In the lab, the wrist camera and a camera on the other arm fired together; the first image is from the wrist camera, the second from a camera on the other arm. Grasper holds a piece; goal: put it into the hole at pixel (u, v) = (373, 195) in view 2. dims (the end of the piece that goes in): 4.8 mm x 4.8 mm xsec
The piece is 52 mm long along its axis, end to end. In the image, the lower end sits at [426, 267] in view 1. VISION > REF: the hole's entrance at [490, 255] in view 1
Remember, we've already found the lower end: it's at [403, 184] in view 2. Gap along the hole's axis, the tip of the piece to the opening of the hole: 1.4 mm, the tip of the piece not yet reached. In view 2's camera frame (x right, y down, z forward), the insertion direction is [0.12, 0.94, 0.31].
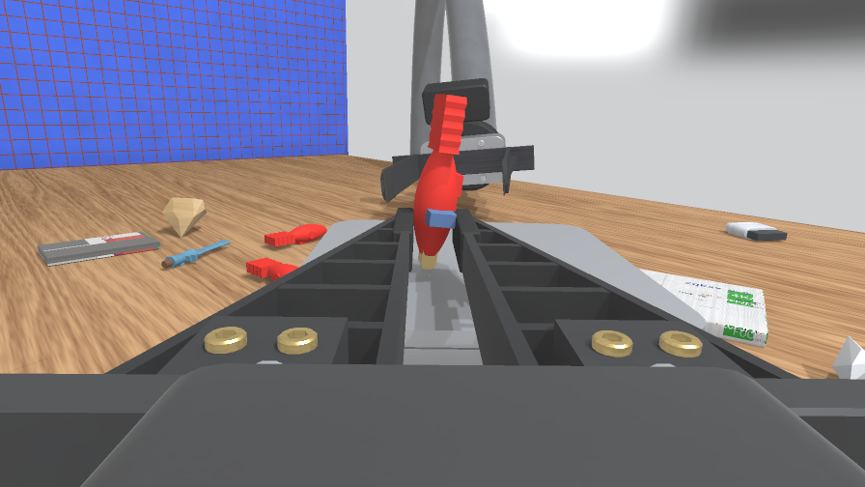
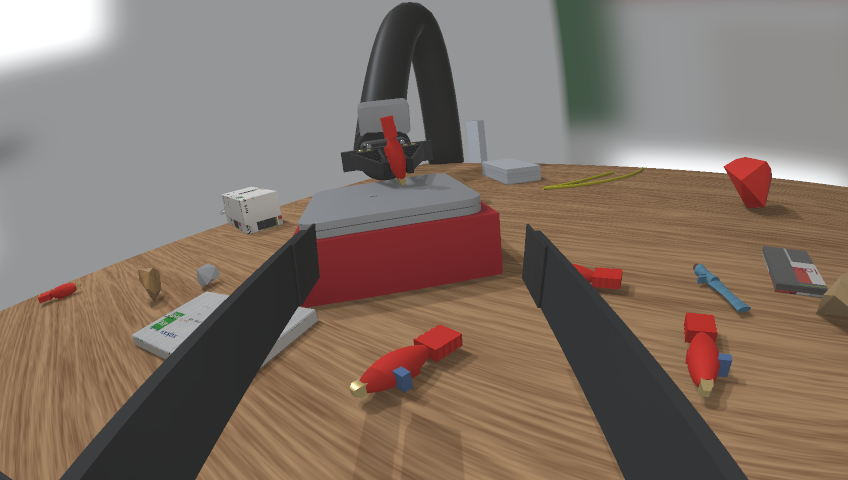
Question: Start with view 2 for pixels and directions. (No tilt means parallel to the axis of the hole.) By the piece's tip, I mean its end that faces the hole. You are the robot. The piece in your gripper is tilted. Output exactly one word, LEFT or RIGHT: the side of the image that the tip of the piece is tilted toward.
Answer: RIGHT
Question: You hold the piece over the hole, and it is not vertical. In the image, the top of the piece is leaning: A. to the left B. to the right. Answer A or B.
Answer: A
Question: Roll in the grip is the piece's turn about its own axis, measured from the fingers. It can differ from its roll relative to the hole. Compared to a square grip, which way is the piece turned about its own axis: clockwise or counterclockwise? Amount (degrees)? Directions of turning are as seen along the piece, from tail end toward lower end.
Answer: Can't tell exactly from this view: probably between 28° clockwise and 31° counterclockwise. I'd look again from closer, or from another side.
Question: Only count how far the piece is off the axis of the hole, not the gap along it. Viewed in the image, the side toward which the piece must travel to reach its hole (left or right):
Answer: Left
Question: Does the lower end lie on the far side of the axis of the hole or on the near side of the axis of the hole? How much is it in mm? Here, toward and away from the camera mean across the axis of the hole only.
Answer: 21 mm to the far side
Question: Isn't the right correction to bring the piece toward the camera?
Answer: Yes
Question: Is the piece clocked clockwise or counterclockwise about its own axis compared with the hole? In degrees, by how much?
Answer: Unclear from this view: probably between 6° clockwise and 53° counterclockwise. I'd look again from closer, or from another side.
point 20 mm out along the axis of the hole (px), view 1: [493, 199]
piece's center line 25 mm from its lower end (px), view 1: [437, 189]
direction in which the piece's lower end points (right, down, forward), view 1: [-0.14, 0.95, 0.27]
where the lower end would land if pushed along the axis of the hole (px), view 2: [403, 186]
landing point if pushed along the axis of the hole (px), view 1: [426, 272]
